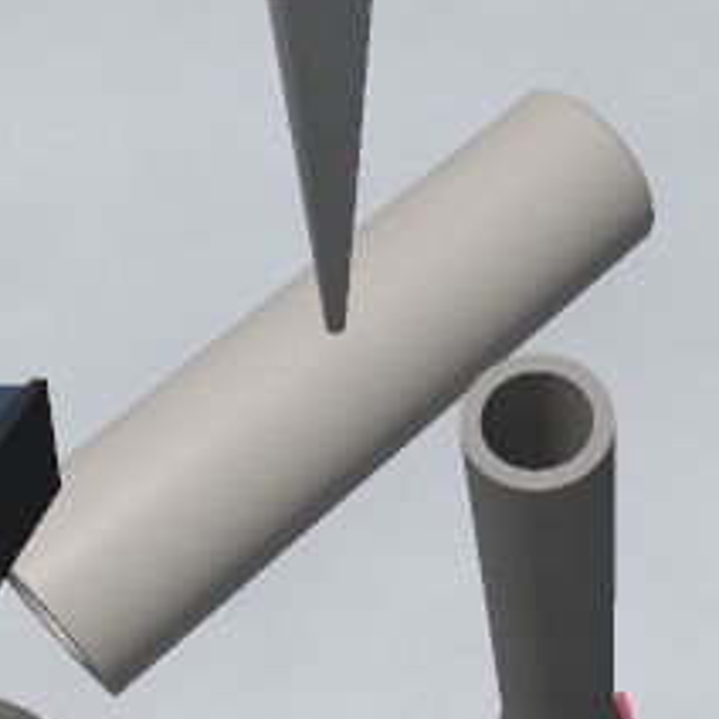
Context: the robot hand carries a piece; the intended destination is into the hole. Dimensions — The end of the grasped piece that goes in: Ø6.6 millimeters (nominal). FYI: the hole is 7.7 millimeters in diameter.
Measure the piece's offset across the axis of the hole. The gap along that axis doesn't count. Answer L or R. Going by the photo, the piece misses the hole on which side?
L

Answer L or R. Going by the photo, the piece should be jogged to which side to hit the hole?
R

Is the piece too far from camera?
Yes

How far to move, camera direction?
5.6 mm toward the camera.

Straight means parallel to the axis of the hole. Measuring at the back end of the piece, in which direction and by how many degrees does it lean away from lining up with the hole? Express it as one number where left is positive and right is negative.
-6°

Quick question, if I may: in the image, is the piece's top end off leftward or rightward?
It is off 6° rightward.

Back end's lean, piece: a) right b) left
a

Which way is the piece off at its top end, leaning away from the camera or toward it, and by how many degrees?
Toward the camera, 8°

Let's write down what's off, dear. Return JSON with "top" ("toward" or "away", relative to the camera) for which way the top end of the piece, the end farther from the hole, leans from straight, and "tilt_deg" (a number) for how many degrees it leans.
{"top": "toward", "tilt_deg": 8}
